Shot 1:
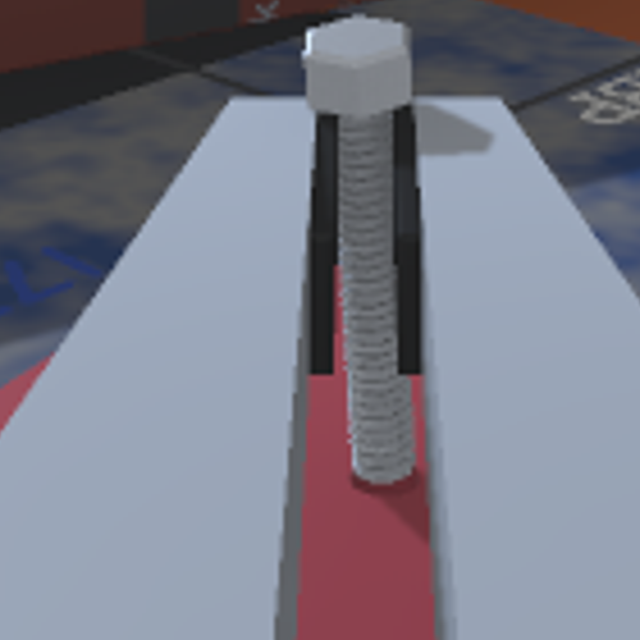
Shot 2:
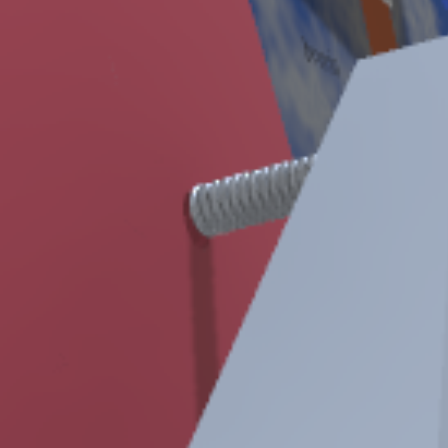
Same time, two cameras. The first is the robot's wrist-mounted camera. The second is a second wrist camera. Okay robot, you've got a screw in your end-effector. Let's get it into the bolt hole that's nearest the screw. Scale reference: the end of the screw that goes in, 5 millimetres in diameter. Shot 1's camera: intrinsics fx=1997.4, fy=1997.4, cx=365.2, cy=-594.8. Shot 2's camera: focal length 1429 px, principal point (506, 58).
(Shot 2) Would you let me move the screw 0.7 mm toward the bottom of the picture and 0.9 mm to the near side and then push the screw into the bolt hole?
No. Tilt the screw's back end 6 degrees to the far side, pivoting on its tip. Then make that move, and guide it straight in.
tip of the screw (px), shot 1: (384, 464)
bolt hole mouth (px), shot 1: (385, 477)
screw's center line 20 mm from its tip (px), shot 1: (368, 215)
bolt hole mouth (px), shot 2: (197, 220)
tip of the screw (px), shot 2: (203, 211)
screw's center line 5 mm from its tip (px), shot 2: (251, 198)
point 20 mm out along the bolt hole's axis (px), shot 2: (405, 165)
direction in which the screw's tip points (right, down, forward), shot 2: [-0.93, 0.26, 0.27]
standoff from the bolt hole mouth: 0.4 mm
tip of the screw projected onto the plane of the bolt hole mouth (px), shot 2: (198, 212)
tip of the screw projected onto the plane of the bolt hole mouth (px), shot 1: (384, 469)
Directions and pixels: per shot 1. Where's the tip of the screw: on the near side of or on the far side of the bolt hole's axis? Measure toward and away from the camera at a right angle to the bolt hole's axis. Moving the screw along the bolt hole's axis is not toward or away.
far side
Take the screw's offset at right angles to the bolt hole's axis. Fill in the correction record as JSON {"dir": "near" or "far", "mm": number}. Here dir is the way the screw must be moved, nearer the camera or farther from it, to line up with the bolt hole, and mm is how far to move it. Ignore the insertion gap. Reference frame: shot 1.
{"dir": "near", "mm": 1.1}
